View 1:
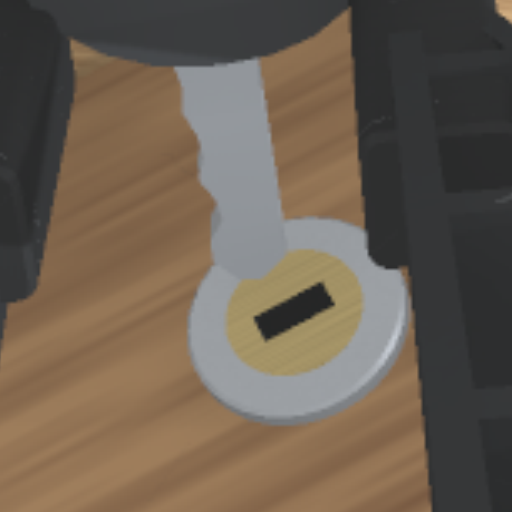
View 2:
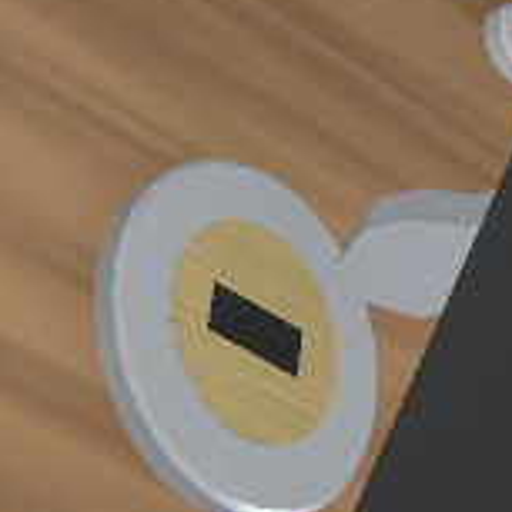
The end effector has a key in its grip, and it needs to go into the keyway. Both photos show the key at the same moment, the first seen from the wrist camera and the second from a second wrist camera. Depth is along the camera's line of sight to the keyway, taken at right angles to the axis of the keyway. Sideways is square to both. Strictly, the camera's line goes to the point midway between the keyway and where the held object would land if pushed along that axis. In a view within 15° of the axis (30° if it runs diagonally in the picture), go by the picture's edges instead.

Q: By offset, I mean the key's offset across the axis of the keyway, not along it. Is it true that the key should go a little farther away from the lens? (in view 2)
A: Yes

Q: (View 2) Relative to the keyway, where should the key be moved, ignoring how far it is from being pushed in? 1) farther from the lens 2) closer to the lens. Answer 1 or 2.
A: 1

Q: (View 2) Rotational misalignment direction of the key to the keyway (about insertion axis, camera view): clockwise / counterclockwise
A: clockwise

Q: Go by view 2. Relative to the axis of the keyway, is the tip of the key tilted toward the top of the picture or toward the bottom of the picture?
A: up

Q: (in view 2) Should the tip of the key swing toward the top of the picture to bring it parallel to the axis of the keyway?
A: no

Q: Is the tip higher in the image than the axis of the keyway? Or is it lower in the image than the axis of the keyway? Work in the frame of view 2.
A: higher

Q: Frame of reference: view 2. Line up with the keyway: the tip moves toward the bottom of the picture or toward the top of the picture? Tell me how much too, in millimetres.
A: down, 1.1 mm

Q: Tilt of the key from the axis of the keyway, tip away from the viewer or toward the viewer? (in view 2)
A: toward

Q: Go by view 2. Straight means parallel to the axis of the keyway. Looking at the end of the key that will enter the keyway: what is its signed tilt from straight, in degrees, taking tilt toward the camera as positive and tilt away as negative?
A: 9°
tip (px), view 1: [250, 267]
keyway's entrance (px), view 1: [293, 311]
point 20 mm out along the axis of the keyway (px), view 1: [225, 190]
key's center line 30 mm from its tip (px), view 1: [208, 26]
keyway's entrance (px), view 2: [255, 329]
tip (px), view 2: [348, 267]
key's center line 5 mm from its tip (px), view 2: [429, 247]
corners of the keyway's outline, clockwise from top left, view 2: [213, 280], [302, 330], [297, 379], [206, 329]
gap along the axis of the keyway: 8.5 mm
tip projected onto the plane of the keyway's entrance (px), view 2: [238, 314]
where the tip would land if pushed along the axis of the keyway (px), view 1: [278, 316]
